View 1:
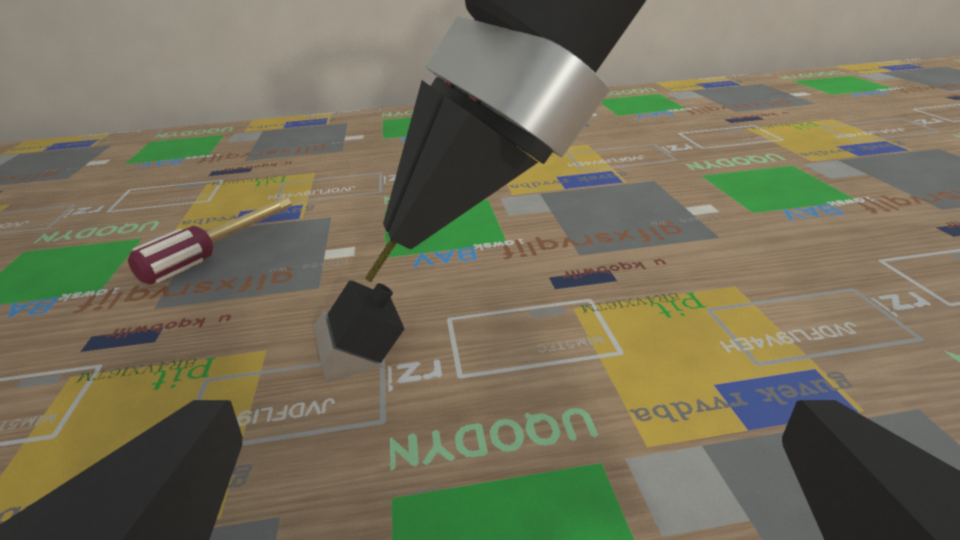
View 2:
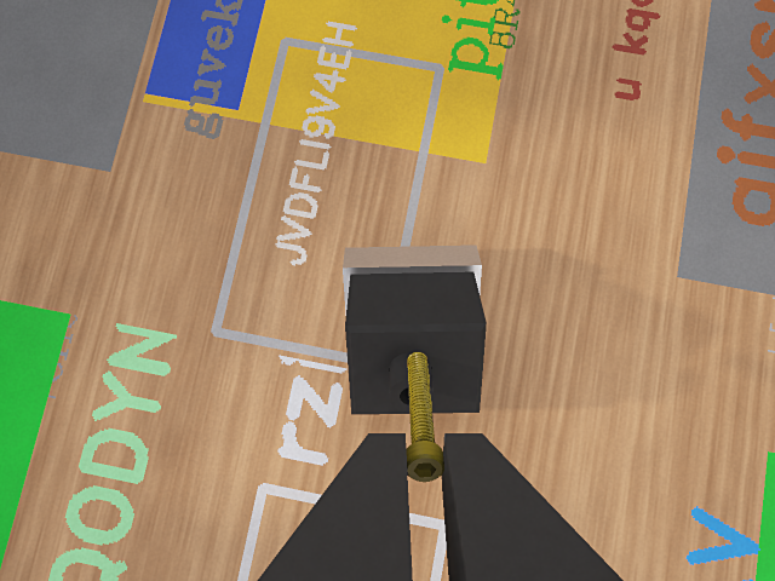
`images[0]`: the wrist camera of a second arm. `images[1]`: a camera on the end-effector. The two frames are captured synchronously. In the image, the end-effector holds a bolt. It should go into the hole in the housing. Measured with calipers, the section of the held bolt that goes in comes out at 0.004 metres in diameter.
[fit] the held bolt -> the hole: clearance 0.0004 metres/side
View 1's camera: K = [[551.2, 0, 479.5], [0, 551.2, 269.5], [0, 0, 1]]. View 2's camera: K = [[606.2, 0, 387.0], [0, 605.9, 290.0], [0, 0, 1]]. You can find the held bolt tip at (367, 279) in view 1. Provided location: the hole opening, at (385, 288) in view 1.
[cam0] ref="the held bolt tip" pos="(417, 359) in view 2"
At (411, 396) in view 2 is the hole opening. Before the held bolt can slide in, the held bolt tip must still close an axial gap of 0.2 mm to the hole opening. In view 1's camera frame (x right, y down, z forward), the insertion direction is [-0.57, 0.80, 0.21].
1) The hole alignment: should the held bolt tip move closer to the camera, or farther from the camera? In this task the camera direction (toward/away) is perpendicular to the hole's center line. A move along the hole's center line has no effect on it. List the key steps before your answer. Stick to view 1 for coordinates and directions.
View 1: leading end at (367, 279), hole at (385, 288)
View 2: leading end at (417, 359), hole at (411, 396)
Let g be the gap along the axis, d the offset away from view 1's camera, and s the offset to the right in view 1
s ≈ -9.0 mm
In view 1 it looks -0.9 mm out along the axis: 0.94 g + 0.33 d + 0.01 s = -0.9
In view 2 it looks 1.5 mm across the axis (right is positive): 0.88 d - 0.47 s = 1.5
Solving: g = 0.2 mm, d = -3.1 mm
Answer: farther
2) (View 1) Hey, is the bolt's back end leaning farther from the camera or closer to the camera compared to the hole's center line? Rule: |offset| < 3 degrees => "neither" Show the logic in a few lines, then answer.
Leading end at (367, 279)
20 mm back along its center line: (390, 245)
If it were straight, that would be at (390, 245)
The difference has a component of 0.0 px farther from the camera
At about 0.57 px/mm, that's 0.0 / 0.57 = 0.0 mm
Its back end leans asin(0.0 / 20) = 0° that way
Answer: neither
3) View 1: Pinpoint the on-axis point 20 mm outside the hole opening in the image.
(407, 255)
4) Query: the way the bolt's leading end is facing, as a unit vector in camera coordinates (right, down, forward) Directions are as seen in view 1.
[-0.57, 0.80, 0.21]
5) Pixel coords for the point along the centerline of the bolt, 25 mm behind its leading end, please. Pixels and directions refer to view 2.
(424, 457)
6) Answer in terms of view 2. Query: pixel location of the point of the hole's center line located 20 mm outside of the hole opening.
(415, 473)
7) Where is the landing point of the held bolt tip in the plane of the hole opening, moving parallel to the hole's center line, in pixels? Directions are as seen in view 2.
(417, 359)
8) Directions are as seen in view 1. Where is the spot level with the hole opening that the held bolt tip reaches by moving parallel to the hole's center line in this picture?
(367, 280)
